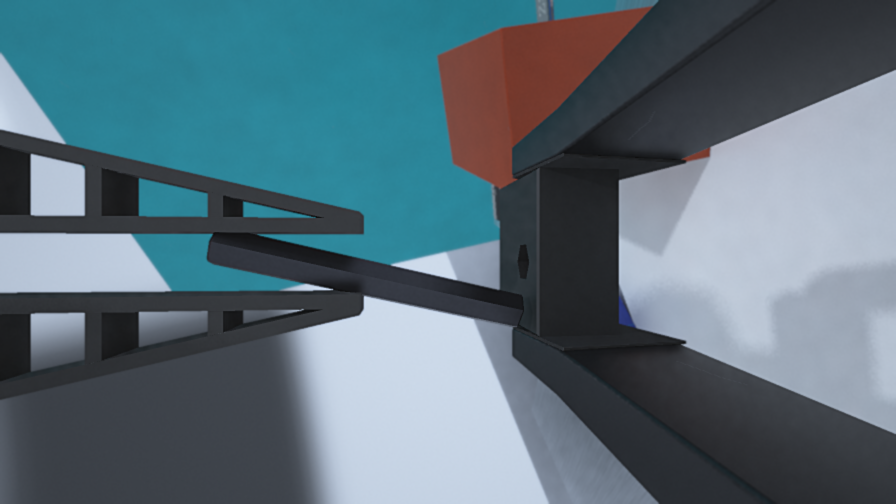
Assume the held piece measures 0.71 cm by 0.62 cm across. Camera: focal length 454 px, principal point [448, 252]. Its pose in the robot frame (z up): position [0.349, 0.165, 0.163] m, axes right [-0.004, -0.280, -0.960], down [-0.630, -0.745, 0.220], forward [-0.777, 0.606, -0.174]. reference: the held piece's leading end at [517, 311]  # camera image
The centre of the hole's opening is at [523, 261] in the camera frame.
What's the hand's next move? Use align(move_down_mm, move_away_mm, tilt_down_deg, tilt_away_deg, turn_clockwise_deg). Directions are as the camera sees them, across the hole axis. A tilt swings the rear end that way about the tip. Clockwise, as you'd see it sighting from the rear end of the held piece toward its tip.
align(-9.8, 2.8, 13, 6, 10)
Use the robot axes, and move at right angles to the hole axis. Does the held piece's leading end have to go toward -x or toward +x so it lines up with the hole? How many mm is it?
3.3 mm +x
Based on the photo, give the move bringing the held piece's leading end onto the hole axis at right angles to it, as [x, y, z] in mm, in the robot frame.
[3.3, 9.4, -2.3]
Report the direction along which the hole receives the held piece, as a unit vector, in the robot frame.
[-0.11, -0.20, -0.97]
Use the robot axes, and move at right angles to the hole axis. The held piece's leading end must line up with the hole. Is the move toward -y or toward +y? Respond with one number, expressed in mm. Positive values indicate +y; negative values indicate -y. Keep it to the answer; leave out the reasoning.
9.4
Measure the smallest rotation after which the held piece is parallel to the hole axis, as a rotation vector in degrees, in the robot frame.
[7, -12, 2]
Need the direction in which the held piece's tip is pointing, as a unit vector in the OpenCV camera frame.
[0.95, 0.23, 0.21]
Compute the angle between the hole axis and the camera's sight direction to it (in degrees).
73
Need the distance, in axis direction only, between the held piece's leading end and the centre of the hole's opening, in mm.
2.2
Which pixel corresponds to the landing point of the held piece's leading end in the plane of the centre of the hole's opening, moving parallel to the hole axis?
[528, 311]
